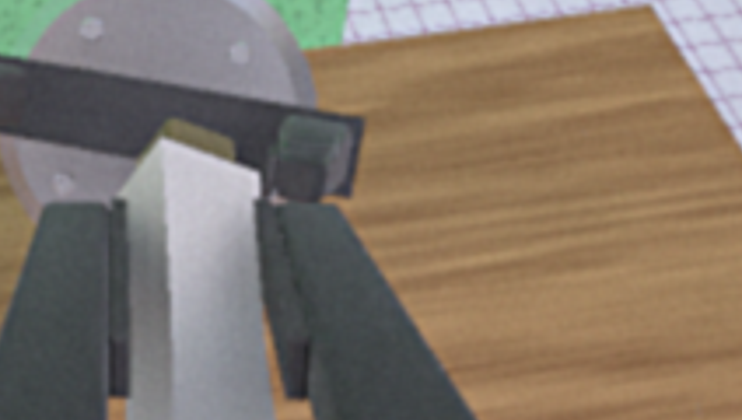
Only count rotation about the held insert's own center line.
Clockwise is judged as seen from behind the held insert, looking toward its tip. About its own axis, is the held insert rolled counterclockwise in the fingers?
No

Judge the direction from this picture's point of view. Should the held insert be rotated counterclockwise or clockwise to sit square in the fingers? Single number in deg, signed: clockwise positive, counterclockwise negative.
-27
